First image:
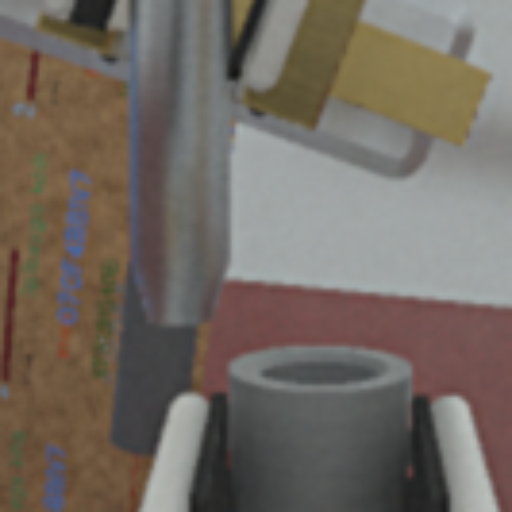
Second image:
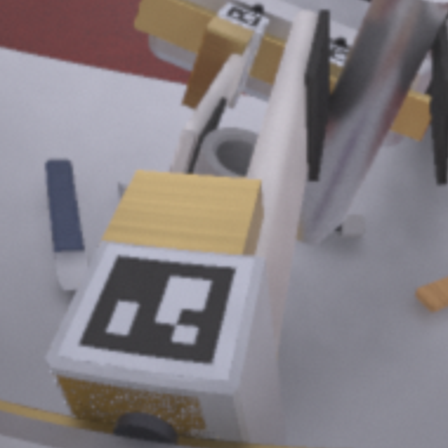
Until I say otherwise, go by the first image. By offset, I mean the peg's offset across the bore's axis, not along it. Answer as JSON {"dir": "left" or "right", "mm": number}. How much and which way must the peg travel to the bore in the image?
{"dir": "right", "mm": 17.8}
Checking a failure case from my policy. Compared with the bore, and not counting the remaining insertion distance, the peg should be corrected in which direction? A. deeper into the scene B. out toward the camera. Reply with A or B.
B
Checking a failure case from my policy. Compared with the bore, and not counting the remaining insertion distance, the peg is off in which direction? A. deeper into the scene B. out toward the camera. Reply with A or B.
A
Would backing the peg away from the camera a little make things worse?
Yes
